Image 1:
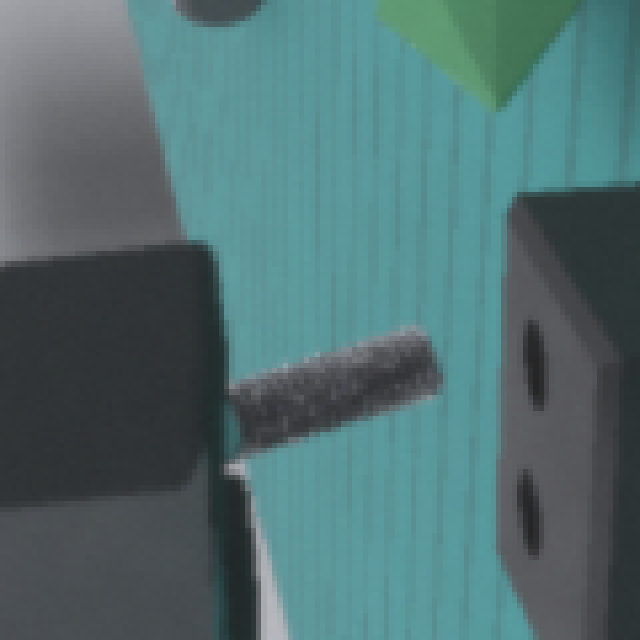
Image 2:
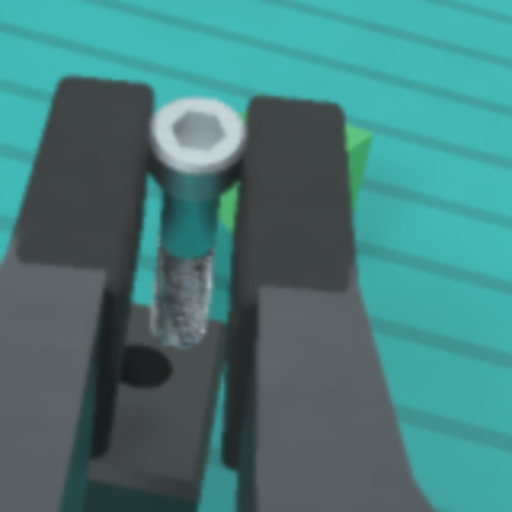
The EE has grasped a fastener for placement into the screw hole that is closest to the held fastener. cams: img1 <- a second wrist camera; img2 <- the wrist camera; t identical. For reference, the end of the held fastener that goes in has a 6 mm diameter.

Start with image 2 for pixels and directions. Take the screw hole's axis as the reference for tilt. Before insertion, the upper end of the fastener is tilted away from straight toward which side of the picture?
Left

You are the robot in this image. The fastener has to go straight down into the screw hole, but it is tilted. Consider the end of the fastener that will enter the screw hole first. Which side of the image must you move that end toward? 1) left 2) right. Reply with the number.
1

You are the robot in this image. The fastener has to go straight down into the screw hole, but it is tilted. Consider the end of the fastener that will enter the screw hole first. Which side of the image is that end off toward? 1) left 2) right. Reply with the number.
2

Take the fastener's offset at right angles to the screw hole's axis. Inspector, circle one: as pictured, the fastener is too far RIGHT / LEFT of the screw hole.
Right

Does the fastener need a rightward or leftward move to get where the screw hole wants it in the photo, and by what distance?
Leftward, 3.2 mm

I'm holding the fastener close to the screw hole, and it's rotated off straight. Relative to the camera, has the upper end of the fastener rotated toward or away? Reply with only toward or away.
toward

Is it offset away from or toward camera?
Toward

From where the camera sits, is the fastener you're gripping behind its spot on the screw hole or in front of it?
In front

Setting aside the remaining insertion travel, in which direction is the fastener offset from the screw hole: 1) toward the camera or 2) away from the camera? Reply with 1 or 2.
1
